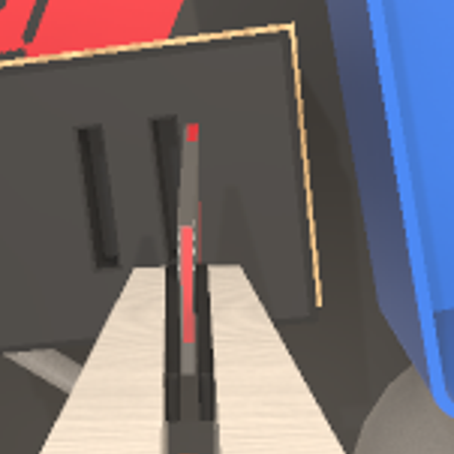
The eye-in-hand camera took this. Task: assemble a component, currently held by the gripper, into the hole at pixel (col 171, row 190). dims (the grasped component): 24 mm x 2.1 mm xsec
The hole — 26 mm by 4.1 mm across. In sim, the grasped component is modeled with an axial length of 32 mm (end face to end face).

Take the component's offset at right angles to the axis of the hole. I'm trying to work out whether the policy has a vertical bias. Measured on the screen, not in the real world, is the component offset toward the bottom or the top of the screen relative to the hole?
Top
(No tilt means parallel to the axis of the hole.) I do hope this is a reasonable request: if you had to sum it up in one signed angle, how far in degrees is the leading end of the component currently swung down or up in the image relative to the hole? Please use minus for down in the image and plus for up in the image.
+21°
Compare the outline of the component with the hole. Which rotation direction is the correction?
Counterclockwise
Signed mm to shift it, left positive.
4.9 mm
